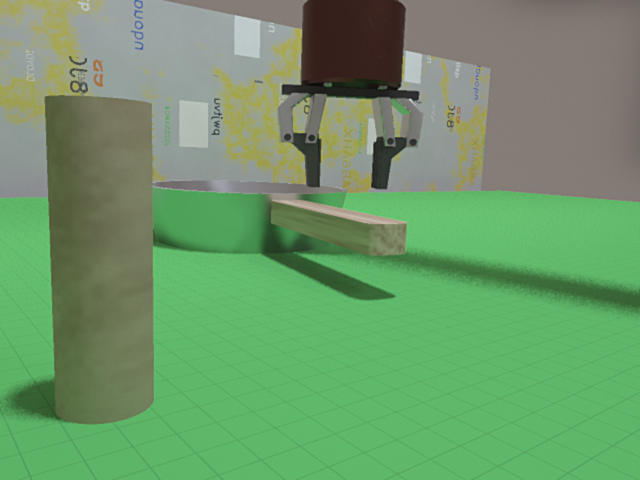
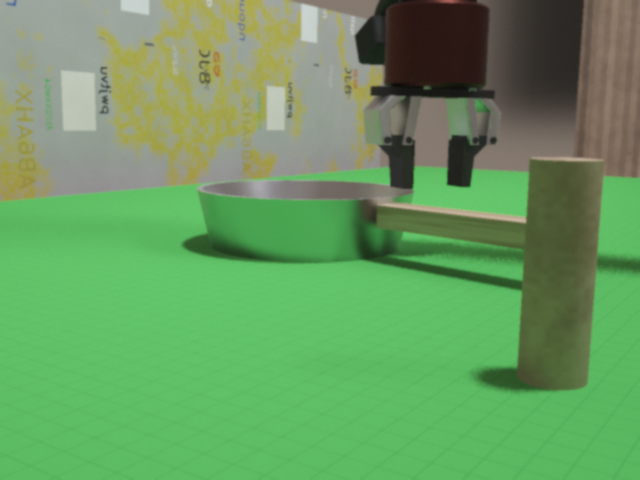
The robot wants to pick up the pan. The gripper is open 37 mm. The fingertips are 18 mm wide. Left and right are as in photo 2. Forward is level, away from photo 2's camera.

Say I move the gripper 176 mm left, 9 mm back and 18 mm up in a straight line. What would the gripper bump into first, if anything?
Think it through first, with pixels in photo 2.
Path of the gripper's tip: (430, 187) to (159, 155)
Height above the table: 44 mm to 62 mm
Nothing is in the way.
Answer: Nothing
